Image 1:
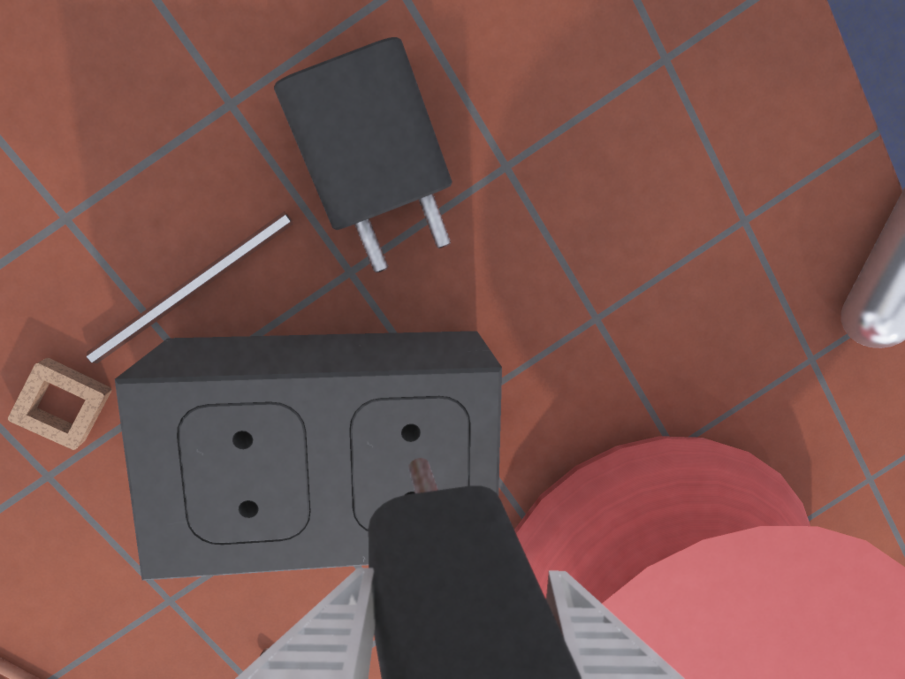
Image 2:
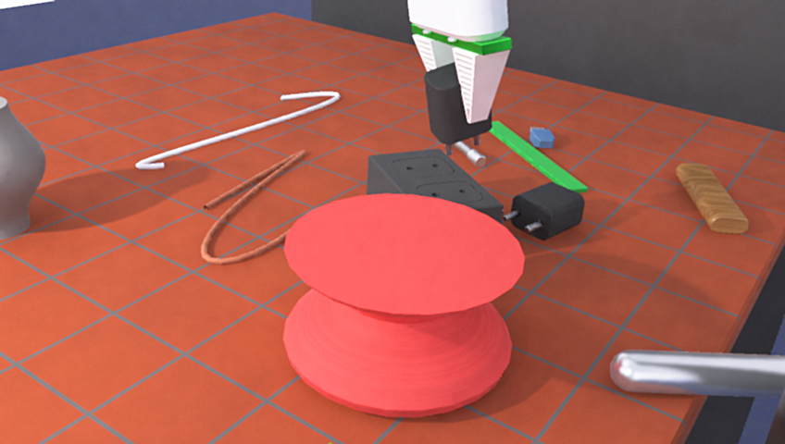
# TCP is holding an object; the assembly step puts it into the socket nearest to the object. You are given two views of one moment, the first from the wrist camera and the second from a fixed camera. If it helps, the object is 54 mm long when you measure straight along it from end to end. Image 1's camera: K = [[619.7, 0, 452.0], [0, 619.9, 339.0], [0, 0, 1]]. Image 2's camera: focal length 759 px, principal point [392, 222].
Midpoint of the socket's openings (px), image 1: [411, 467]
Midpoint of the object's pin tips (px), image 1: [416, 499]
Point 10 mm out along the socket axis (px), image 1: [413, 485]
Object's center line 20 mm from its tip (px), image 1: [439, 575]
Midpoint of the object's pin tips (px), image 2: [463, 149]
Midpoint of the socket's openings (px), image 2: [449, 193]
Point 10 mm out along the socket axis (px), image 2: [450, 178]
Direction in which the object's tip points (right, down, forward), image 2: [0.13, 0.75, 0.65]
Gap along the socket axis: 2.9 cm
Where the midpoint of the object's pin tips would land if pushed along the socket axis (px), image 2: [458, 191]
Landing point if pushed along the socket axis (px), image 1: [409, 443]

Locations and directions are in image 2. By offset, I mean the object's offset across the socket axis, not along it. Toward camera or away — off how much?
3 mm away from the camera.

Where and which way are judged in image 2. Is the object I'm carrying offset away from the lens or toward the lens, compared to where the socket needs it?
It's offset away from the lens.

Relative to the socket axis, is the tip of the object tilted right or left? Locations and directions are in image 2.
Right

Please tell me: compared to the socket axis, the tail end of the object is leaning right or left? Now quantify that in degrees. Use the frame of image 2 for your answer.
9° left

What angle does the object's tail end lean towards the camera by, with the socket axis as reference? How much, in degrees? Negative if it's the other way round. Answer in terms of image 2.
14

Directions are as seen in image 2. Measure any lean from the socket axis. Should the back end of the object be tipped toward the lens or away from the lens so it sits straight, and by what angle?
Away from the lens, 14°

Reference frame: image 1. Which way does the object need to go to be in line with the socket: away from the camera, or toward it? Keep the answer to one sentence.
It needs to go away from the camera.
